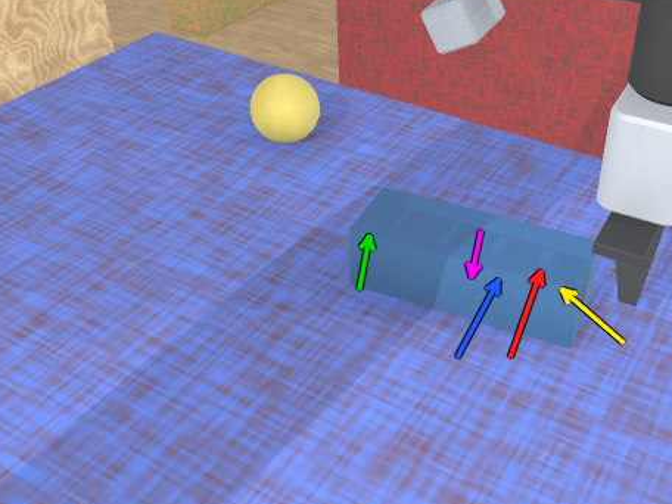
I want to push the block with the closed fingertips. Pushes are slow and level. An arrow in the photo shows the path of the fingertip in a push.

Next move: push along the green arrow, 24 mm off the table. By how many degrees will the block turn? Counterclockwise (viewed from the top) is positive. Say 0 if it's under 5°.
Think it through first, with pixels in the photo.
The push goes from [359, 288] to [369, 236].
In the photo, it goes mostly up.
The center of mass is at [472, 263]. Projected to the push's height, it's at [472, 258].
The push's line passes left of the center of mass.
Pushing up, left of the center of mass, turns it clockwise.
Answer: -20
